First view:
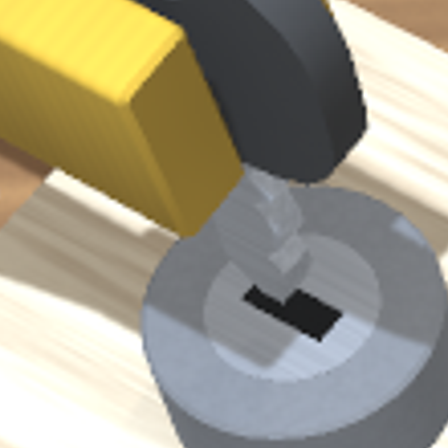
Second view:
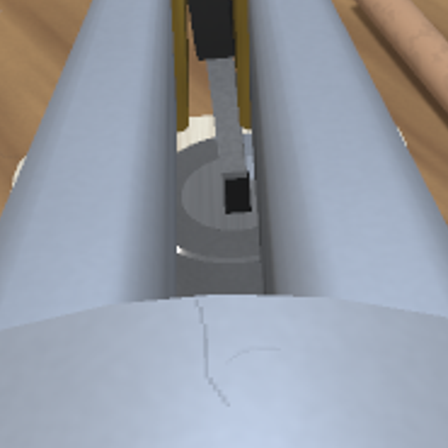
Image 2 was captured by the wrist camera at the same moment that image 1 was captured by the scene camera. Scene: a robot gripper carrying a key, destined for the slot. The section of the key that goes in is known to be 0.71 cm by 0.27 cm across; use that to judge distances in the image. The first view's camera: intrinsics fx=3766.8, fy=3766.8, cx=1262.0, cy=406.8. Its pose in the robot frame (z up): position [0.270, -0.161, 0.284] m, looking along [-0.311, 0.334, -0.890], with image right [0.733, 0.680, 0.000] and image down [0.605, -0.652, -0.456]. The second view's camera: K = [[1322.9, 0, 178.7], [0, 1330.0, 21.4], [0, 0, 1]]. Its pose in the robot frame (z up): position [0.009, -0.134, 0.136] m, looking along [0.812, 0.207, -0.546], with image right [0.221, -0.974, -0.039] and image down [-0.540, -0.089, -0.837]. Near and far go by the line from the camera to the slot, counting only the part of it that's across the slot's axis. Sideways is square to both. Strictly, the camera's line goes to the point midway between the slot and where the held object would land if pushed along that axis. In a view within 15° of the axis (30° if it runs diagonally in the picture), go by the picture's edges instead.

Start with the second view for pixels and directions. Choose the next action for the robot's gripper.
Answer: It's lined up and straight, so slide it straight in.
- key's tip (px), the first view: (283, 283)
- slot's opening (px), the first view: (292, 306)
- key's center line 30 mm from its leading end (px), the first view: (202, 42)
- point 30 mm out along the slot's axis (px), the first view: (211, 71)
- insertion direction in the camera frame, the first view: [-0.04, 0.51, 0.86]
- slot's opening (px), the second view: (237, 192)
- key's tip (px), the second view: (234, 172)
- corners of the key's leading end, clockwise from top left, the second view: (222, 167), (246, 165), (247, 177), (223, 179)
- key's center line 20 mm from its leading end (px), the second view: (216, 27)
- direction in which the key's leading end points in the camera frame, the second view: [0.12, 0.83, 0.54]
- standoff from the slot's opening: 3 mm
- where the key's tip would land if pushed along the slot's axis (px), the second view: (237, 192)
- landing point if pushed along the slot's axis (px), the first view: (291, 305)
